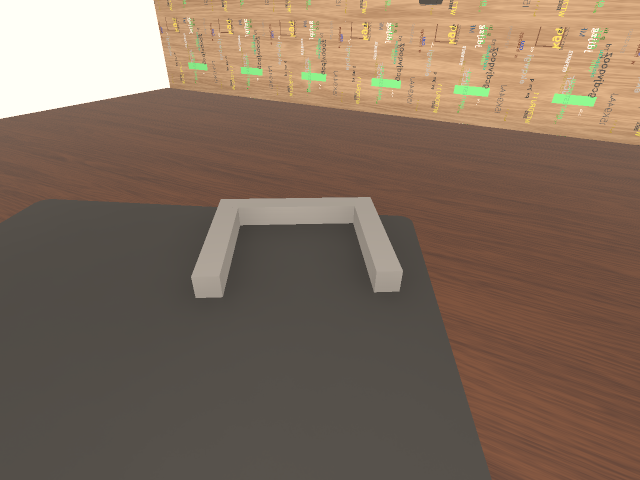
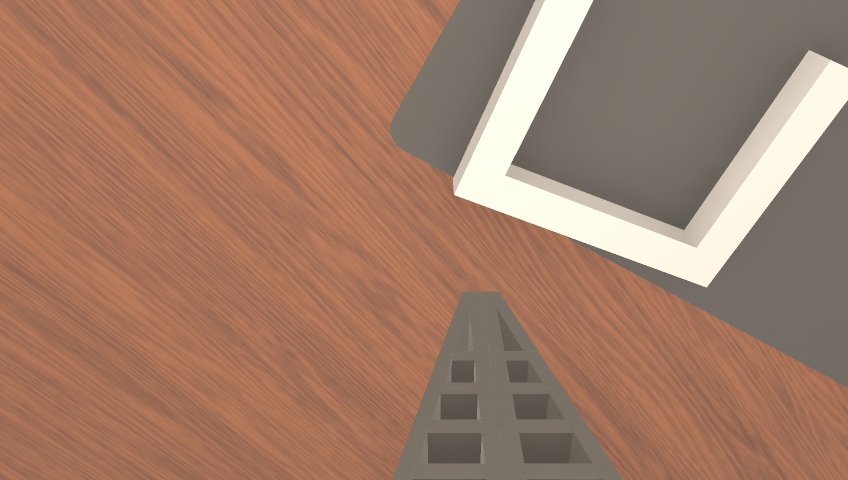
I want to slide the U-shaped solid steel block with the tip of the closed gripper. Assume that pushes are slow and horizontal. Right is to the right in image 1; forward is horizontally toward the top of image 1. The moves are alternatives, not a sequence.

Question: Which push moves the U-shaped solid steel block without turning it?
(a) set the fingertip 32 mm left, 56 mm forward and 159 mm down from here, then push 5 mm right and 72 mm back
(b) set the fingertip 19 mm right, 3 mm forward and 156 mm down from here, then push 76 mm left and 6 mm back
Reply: (b)

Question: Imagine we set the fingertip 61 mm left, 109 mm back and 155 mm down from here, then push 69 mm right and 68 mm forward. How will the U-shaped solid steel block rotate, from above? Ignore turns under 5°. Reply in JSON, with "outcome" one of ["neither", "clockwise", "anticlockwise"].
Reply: {"outcome": "anticlockwise"}

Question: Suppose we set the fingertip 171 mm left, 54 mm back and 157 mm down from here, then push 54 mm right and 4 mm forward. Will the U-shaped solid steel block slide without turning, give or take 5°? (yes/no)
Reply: no

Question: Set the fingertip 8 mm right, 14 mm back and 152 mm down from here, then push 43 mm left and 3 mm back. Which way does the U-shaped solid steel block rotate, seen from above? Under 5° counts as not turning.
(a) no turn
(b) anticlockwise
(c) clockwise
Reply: a

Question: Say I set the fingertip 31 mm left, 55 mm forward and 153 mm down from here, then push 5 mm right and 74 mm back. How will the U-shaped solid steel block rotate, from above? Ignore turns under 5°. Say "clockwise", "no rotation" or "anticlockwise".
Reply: clockwise

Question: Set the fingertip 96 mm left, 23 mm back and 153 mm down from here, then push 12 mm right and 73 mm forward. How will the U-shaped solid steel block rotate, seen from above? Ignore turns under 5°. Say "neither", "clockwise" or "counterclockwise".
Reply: clockwise

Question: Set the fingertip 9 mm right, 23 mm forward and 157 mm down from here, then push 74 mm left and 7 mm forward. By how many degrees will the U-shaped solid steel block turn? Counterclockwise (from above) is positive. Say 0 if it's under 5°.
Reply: 19

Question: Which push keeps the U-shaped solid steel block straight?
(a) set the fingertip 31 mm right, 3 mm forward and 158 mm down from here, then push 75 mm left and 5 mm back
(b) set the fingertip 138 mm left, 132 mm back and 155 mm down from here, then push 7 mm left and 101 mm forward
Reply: (a)

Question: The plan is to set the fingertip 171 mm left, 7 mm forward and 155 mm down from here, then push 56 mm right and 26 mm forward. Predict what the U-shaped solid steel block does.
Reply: It slides, and turns clockwise by about 15° (seen from above).

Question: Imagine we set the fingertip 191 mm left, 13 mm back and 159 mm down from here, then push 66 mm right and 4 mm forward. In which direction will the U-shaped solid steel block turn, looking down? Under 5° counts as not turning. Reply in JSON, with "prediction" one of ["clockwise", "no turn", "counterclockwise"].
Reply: {"prediction": "no turn"}

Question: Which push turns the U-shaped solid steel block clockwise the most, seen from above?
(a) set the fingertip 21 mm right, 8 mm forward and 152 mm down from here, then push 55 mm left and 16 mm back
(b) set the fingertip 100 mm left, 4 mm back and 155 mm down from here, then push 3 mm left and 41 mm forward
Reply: (b)

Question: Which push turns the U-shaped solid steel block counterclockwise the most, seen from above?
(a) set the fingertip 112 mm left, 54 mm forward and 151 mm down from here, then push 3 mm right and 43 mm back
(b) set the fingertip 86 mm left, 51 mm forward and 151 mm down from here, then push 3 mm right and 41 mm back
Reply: (a)
